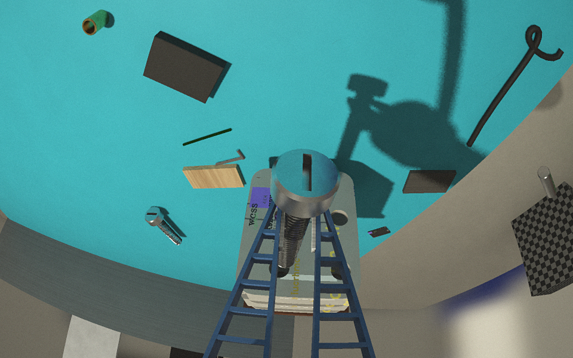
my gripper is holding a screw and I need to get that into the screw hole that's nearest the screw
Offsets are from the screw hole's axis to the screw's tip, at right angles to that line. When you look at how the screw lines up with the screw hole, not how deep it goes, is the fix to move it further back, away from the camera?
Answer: Yes
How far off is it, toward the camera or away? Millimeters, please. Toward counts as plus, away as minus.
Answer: +2.9 mm
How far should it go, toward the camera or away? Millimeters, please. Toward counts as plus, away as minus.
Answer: -2.9 mm
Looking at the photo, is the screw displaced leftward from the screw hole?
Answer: No
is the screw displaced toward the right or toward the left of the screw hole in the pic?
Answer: toward the right
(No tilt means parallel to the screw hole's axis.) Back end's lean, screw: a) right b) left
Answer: a
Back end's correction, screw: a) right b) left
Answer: b
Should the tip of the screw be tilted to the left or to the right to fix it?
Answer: The tip should be tilted to the right.
